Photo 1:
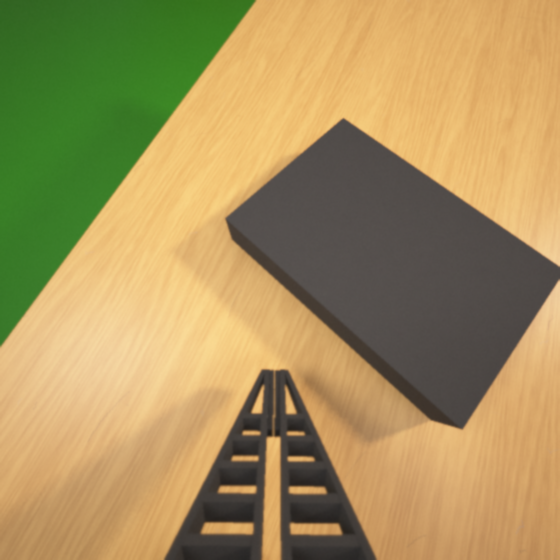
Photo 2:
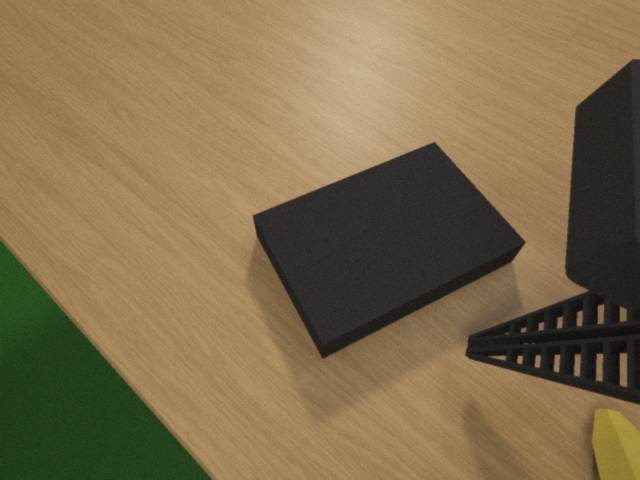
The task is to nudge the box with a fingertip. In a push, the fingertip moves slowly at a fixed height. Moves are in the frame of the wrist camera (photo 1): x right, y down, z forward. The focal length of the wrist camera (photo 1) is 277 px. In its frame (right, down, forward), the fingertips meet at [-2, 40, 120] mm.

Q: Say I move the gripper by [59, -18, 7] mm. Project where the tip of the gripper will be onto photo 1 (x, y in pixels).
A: [403, 328]

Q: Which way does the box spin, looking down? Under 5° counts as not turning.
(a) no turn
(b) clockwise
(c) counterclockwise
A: c

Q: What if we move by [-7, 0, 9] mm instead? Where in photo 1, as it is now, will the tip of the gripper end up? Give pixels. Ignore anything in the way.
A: [260, 365]
